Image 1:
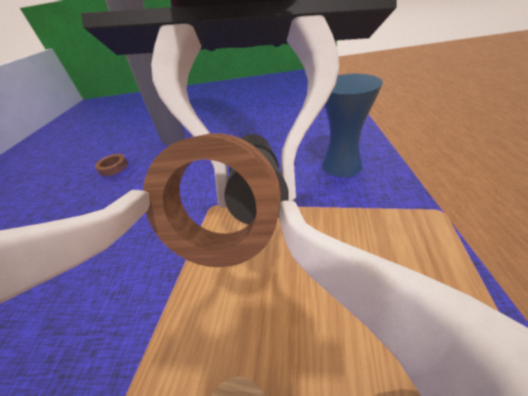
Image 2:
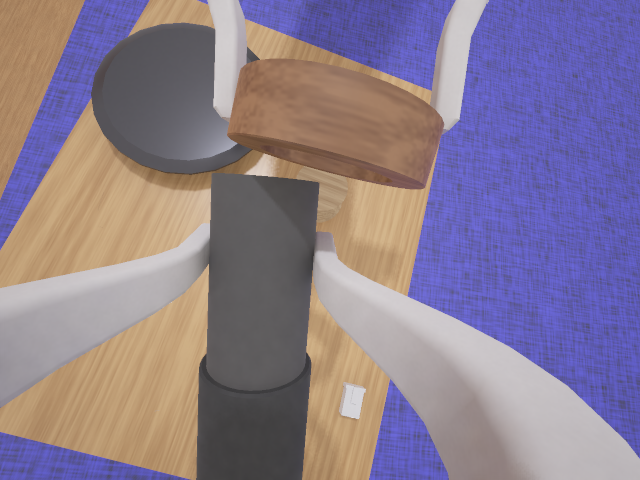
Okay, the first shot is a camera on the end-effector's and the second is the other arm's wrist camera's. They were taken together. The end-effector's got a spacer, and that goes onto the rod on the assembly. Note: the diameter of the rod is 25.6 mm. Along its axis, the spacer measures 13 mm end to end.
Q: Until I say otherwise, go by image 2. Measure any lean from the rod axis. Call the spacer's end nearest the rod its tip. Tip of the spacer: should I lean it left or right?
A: Right.
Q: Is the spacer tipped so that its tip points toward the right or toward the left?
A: Its tip points toward the left.
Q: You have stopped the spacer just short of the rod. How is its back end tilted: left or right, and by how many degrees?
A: Right, 10°
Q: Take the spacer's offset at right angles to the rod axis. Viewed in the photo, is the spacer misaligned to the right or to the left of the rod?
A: Right
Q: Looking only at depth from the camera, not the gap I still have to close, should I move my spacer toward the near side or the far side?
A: Toward the far side.
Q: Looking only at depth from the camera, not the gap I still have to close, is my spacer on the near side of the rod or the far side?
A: It's on the near side.
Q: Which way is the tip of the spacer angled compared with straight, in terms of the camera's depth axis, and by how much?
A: Away from the camera, 2°
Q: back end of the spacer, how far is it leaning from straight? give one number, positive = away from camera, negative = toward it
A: -2°
